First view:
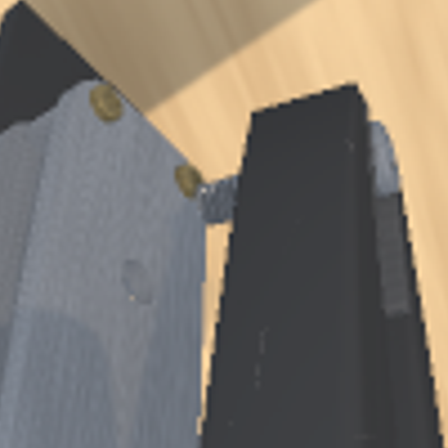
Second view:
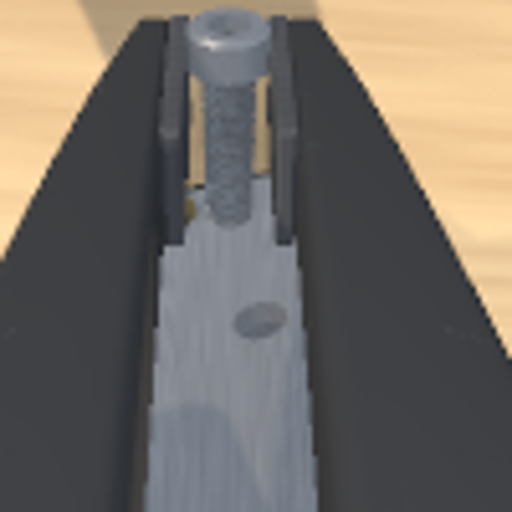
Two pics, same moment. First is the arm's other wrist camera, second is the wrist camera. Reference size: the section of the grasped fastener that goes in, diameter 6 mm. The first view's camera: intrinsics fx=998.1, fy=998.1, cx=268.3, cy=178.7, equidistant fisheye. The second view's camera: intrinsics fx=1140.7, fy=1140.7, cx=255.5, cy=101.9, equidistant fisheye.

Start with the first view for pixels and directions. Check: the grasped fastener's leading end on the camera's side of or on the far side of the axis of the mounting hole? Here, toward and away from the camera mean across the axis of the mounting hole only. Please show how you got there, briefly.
The first view: tip at [204, 205], mounting hole at [138, 282]
The second view: tip at [229, 213], mounting hole at [260, 320]
Let g be the gap along the axis, d the offset away from the first view's camera, and s the offset downward in the first view
s ≈ -5.2 mm
In the first view it looks 12.1 mm out along the axis: 0.84 g + 0.54 d + 0.01 s = 12.1
In the second view it looks 0.2 mm across the axis (right is positive): 0.77 d + 0.63 s = 0.2
Solving: g = 11.6 mm, d = 4.5 mm
=> far side

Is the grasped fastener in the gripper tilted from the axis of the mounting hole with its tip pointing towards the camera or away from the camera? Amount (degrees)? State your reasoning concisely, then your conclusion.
If it were straight, the grasped fastener would be seen about 62° from end-on
It's seen about 71° from end-on
Its rear end leans 71 - 62 = 9° away from the camera, so its tip points towards the camera
=> 9° towards

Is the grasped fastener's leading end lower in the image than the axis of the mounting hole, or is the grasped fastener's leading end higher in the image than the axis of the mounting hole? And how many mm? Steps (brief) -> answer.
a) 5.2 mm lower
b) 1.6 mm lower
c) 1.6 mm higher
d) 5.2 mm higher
Tip at [204, 205], mounting hole at [138, 282]
Gap along the axis ≈ 11.5 mm
Pushed straight in, it lands at [137, 239]
Its miss has a component of 38.8 px up in the image
Scale that way ≈ 7.45 px/mm
Offset = 38.8 / 7.45 = 5.2 mm
=> d

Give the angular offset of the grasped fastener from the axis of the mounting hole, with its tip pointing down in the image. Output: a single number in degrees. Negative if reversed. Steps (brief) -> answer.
Tip at [204, 205]
20 mm back along its center line: [349, 166]
If it were straight, that would be at [333, 140]
The difference has a component of 29.9 px down in the image
At about 8.05 px/mm, that's 29.9 / 8.05 = 3.7 mm
Its rear end leans asin(3.7 / 20) = 11° that way, so its tip points up in the image
=> -11

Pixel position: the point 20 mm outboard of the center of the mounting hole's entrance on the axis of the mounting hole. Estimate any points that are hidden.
[262, 223]

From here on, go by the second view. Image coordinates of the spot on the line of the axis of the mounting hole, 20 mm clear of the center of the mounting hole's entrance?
[219, 187]

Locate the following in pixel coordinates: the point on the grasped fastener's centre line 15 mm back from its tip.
[229, 106]

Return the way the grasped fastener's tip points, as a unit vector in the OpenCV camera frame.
[-0.01, 0.86, 0.52]

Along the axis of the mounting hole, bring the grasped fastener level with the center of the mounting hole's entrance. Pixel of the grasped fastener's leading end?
[251, 285]

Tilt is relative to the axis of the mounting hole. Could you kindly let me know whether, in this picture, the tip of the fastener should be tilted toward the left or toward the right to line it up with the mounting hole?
The tip should be tilted toward the right.
